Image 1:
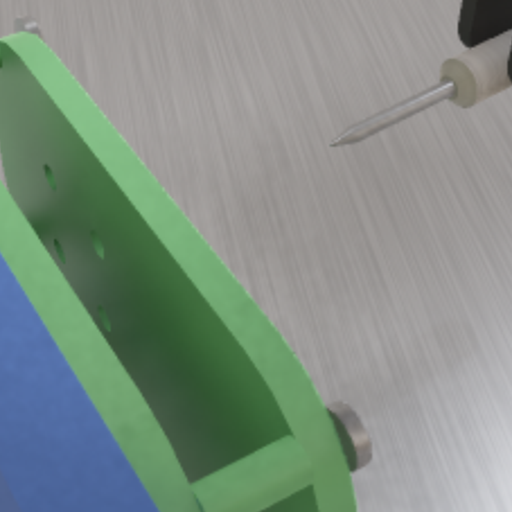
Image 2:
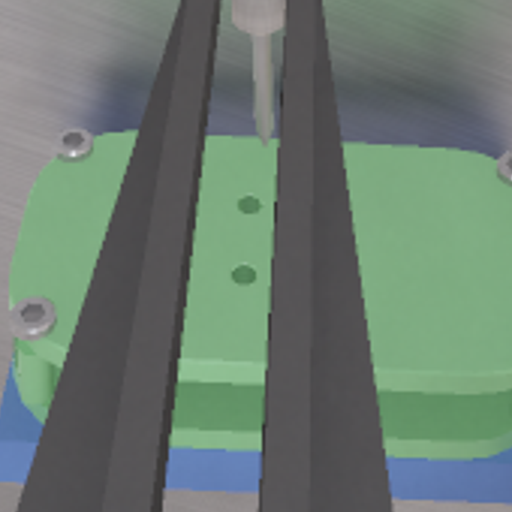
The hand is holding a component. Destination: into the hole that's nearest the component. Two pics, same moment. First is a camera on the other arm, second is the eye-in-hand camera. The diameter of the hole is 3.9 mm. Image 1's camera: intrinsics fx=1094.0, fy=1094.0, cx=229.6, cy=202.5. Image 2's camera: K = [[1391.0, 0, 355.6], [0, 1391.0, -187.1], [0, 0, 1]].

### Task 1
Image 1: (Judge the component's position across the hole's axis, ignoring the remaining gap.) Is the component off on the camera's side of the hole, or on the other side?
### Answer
the camera's side

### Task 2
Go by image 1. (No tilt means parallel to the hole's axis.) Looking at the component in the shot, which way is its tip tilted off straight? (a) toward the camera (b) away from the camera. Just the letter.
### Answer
a

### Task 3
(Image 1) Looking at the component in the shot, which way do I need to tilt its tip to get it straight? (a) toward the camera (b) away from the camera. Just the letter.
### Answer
b

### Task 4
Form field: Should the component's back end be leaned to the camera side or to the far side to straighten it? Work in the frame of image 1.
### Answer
The back end should be leaned 2° to the camera side.

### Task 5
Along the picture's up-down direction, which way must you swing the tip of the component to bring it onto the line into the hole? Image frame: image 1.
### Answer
Upward

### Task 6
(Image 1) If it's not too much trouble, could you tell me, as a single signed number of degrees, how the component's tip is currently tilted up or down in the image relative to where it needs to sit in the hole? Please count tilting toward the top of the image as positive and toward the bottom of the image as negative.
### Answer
-4°

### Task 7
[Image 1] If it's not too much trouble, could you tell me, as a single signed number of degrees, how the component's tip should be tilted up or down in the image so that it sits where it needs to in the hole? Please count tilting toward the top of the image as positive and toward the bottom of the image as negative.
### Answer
+4°

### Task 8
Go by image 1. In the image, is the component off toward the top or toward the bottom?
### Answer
Top

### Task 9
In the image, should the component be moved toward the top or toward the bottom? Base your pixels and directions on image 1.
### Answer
Bottom
